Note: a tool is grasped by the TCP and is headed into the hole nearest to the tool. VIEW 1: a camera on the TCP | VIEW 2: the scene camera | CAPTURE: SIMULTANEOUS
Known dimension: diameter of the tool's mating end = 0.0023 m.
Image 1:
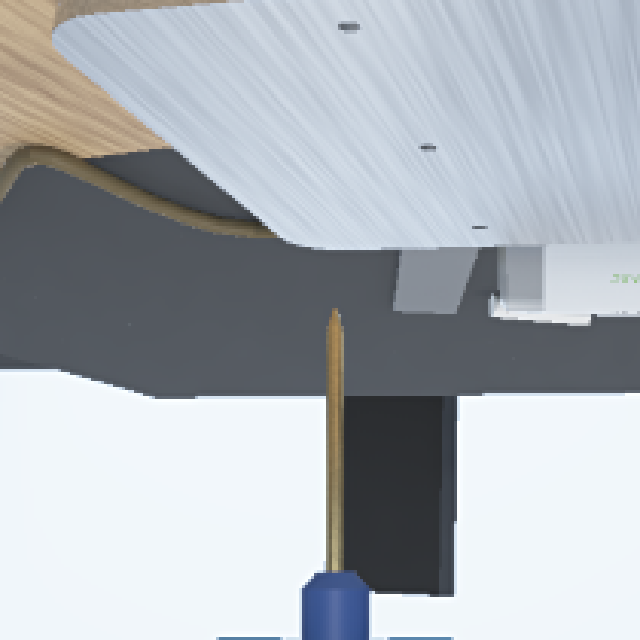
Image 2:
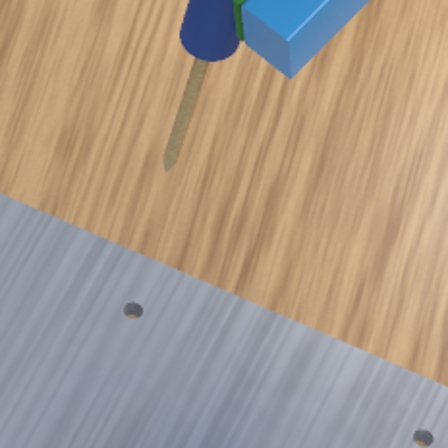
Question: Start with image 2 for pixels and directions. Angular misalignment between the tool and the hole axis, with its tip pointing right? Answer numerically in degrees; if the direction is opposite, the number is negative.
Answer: -3
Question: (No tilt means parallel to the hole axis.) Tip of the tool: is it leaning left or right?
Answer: Left.
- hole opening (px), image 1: [349, 27]
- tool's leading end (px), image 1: [335, 307]
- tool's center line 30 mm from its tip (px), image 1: [335, 550]
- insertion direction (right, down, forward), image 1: [0.05, -0.93, 0.35]
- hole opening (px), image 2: [133, 310]
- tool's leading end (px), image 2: [166, 171]
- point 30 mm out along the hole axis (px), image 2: [157, 209]
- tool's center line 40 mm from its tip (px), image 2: [217, 12]
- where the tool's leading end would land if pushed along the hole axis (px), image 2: [132, 311]
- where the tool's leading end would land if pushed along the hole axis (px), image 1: [349, 27]
